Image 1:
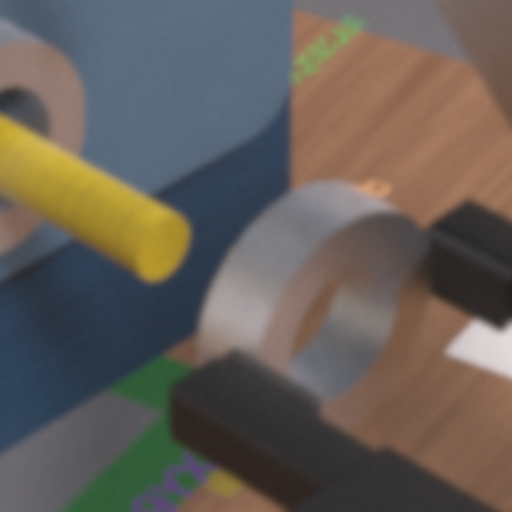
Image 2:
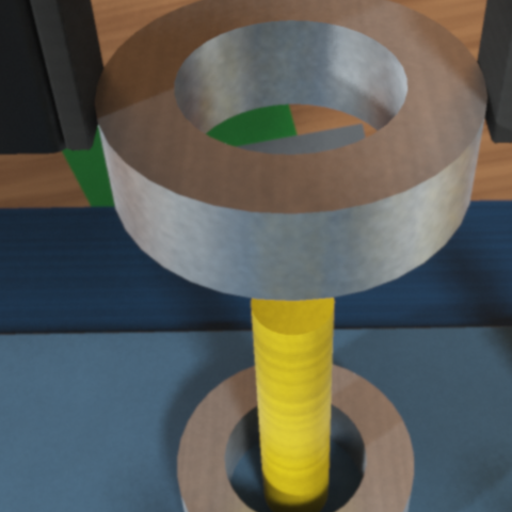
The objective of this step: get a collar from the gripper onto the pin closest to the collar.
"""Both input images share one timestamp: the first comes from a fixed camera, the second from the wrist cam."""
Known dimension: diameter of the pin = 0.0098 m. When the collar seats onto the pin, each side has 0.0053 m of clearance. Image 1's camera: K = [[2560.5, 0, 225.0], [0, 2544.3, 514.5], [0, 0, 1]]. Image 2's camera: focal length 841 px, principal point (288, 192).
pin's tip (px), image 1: (163, 247)
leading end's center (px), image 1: (288, 300)
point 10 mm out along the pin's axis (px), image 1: (215, 277)
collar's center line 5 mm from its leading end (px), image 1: (316, 316)
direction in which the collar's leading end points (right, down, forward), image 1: [-0.71, -0.46, 0.53]
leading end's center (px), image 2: (291, 167)
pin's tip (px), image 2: (292, 302)
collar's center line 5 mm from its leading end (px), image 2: (291, 125)
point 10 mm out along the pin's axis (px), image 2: (291, 242)
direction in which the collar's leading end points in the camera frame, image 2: [0.02, 0.74, 0.67]
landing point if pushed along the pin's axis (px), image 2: (294, 323)
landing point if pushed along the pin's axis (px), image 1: (161, 229)
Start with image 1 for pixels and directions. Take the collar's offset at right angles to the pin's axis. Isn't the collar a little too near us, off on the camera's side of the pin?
Yes
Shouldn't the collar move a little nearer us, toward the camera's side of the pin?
No
